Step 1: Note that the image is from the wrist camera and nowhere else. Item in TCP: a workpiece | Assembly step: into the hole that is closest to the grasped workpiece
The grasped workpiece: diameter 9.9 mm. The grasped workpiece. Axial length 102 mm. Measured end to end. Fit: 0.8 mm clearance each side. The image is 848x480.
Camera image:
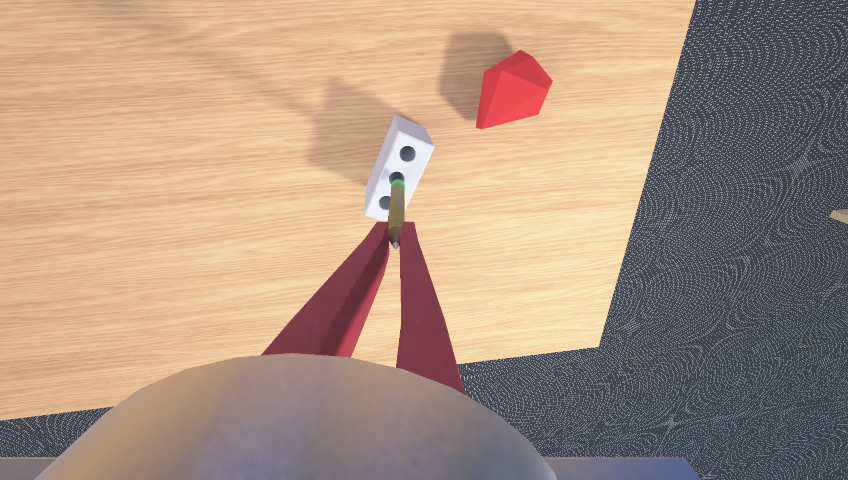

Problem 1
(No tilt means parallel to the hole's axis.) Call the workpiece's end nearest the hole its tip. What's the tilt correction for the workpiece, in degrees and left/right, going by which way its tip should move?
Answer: 2.8° left
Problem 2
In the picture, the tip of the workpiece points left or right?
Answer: right
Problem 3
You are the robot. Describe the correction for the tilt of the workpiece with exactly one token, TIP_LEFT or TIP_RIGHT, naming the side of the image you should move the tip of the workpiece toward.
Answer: TIP_LEFT
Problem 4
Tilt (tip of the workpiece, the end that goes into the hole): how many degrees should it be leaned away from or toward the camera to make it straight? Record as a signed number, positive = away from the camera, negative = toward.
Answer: -5.8°
